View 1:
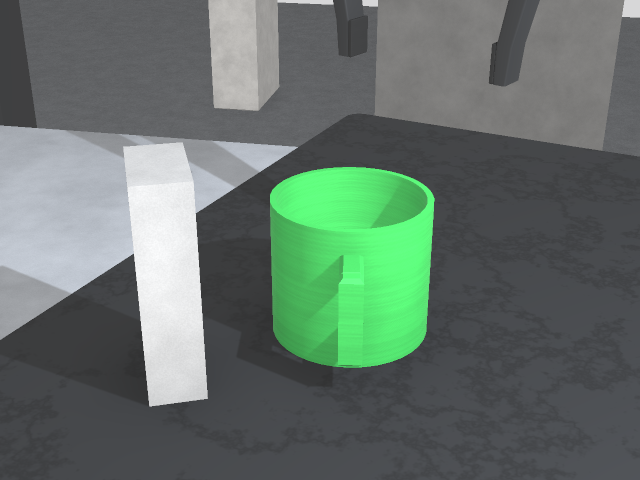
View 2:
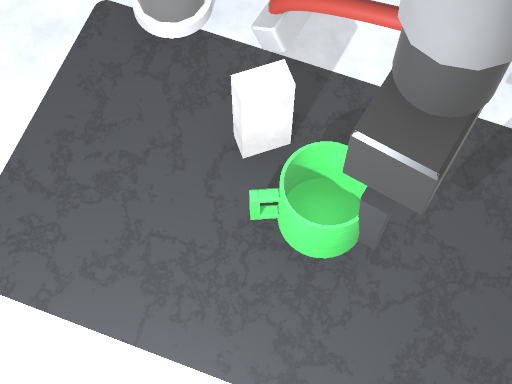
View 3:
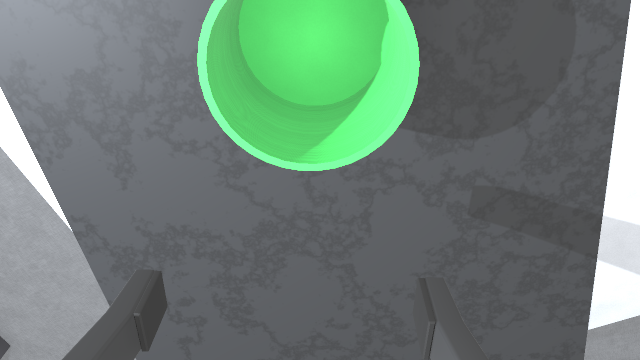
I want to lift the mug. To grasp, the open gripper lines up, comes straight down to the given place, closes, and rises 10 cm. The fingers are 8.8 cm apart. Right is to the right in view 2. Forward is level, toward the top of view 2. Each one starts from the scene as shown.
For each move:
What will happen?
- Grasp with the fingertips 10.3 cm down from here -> The fingers miss it, and close on air.
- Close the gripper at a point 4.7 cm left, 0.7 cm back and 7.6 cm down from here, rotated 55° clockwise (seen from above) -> It slips out as the fingers close.
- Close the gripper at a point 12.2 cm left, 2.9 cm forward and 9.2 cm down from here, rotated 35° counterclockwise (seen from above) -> It's held firmly, and lifts cleanly.
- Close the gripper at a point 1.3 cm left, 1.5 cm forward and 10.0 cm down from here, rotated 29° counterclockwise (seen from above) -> A finger hits the mug on the way in.
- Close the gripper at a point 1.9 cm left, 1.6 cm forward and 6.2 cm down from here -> It slips out as the fingers close.
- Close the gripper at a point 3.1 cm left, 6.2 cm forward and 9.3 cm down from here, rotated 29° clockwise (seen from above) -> It's held firmly, and lifts cleanly.
